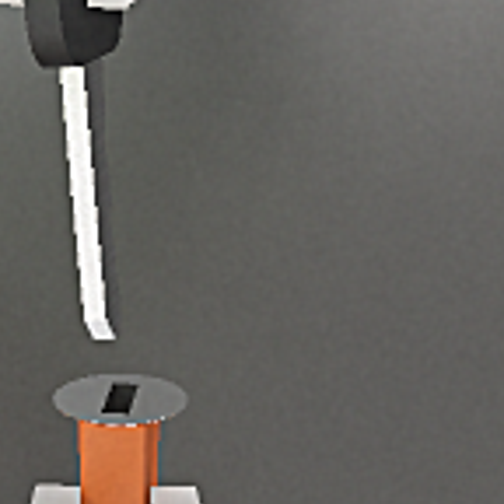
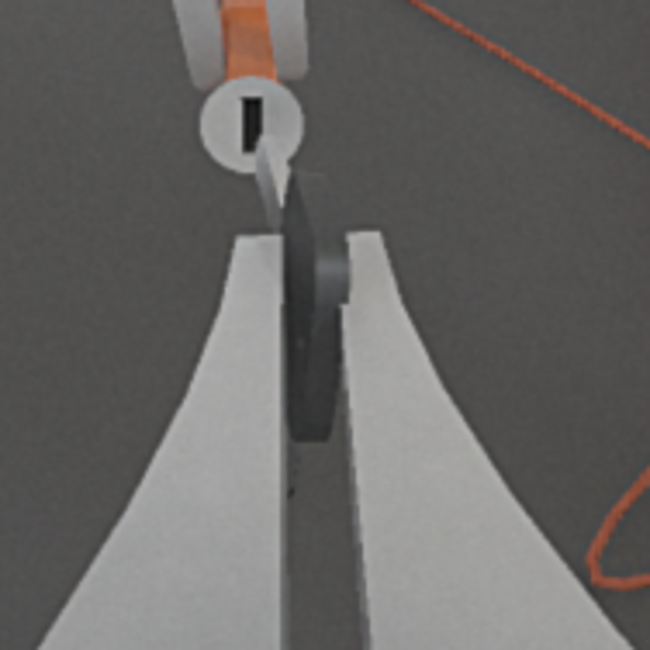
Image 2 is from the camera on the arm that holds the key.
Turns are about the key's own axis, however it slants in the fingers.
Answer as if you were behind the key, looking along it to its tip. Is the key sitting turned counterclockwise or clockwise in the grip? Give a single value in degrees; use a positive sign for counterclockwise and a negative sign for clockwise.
-8
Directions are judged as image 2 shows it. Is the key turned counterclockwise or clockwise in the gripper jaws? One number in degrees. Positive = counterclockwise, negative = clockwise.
-8
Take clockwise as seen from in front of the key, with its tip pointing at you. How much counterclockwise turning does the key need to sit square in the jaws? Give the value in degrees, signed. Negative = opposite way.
-8
